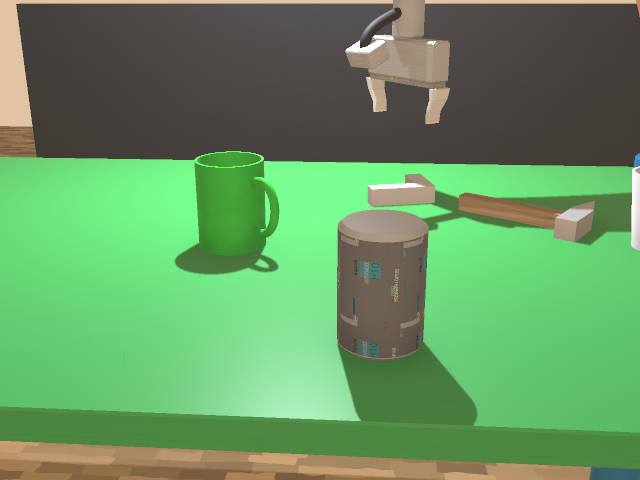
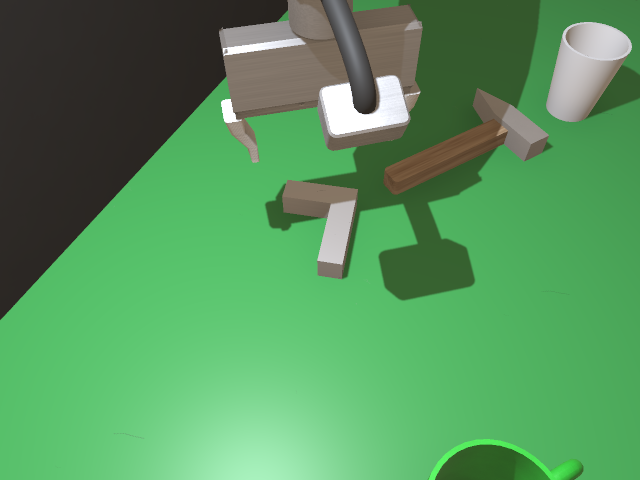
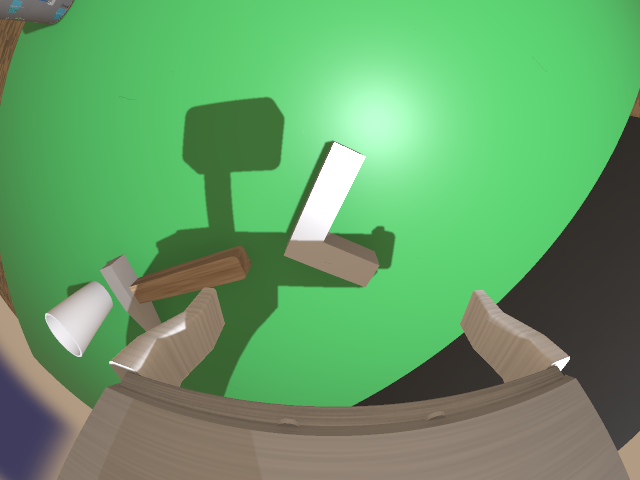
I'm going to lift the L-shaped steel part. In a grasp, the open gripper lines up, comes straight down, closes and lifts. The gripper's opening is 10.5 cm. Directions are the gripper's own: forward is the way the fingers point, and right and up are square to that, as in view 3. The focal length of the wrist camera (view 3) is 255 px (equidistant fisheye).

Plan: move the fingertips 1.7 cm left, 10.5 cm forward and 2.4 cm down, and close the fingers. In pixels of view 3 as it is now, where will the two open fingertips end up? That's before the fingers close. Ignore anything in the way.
[251, 246] and [381, 249]

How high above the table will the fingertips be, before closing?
1.2 cm

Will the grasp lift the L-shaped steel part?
Yes
